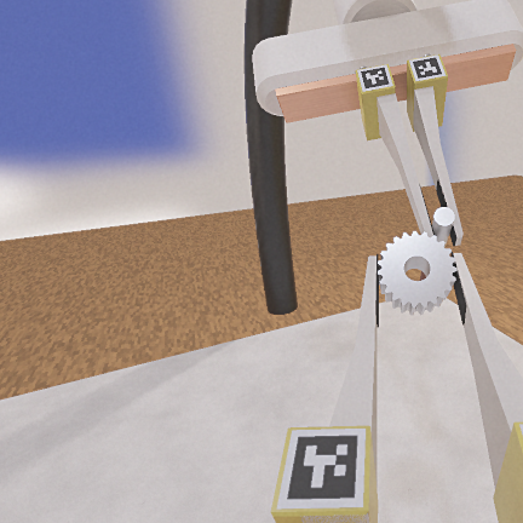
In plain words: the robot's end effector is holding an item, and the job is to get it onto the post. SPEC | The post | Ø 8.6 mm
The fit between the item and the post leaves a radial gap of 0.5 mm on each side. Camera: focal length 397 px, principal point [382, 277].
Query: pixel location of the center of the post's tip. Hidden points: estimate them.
[444, 216]
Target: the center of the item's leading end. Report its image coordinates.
[414, 280]
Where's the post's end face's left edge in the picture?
[434, 214]
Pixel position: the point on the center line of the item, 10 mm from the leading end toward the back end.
[416, 272]
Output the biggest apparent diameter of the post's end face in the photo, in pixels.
21 px
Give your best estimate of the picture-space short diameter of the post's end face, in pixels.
18 px
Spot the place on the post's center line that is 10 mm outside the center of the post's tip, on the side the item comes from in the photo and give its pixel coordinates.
[447, 205]
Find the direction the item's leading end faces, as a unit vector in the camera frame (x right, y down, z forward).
[0.02, 0.27, 0.96]
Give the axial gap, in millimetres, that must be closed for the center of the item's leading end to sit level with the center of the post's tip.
1 mm
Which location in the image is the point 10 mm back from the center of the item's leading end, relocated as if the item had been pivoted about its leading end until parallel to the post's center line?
[415, 272]
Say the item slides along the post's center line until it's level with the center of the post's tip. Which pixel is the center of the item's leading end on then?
[414, 280]
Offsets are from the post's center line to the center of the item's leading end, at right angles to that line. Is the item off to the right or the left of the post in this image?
The left
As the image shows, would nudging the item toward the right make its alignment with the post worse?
No
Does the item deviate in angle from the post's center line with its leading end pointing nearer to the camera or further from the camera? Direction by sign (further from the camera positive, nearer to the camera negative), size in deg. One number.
1
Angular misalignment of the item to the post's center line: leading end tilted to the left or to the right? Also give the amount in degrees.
left, 1 degree
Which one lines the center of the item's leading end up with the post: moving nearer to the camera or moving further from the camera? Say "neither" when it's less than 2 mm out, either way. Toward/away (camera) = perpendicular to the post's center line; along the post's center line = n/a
further
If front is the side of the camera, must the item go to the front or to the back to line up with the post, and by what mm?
To the back, 30 mm.
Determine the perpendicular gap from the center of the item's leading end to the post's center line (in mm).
31 mm
